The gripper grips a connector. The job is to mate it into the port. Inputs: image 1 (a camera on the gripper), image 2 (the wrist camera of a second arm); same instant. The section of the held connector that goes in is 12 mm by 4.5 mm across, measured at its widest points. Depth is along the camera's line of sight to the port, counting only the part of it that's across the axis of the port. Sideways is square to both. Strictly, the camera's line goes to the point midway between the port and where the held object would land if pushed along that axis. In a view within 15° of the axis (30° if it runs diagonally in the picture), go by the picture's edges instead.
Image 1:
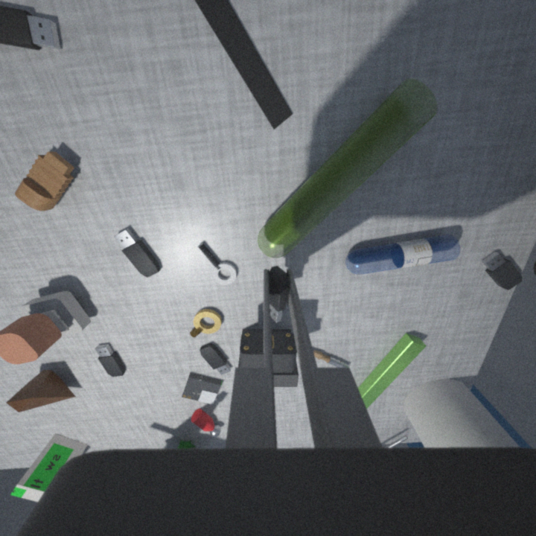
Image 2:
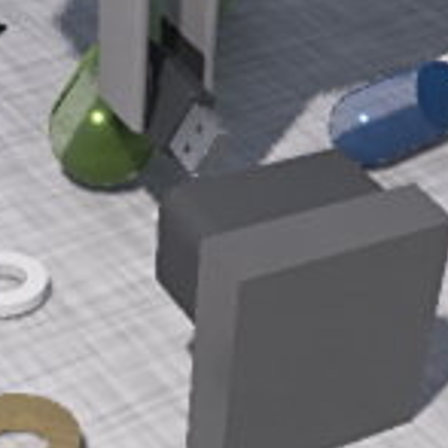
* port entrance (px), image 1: (269, 341)
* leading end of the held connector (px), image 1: (274, 317)
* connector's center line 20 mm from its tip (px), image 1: (276, 296)
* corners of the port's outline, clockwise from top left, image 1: (266, 336), (272, 336), (273, 347), (267, 347)
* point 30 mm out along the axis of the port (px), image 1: (270, 311)
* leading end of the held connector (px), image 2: (212, 155)
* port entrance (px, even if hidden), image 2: (257, 218)
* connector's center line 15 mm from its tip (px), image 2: (182, 120)
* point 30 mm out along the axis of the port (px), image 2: (189, 147)
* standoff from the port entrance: 25 mm
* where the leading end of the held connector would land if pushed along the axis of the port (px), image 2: (270, 214)
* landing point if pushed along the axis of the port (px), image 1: (273, 341)
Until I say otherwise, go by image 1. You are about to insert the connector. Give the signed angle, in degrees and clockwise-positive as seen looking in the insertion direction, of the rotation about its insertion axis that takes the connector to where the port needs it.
+29°
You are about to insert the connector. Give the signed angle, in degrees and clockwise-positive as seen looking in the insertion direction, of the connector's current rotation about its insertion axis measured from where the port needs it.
-29°
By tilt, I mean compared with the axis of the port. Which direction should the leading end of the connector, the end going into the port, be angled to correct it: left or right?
right
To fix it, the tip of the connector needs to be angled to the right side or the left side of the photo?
It needs to be angled to the right side.
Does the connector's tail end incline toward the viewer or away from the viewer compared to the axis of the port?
toward
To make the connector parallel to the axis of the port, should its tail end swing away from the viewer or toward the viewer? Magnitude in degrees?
2° away
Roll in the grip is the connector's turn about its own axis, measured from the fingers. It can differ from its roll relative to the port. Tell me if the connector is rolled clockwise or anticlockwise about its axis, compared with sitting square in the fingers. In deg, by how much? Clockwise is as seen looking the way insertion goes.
29° anticlockwise
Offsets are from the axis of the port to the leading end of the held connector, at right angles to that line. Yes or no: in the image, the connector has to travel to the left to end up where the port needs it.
Yes
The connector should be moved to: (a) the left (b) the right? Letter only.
a
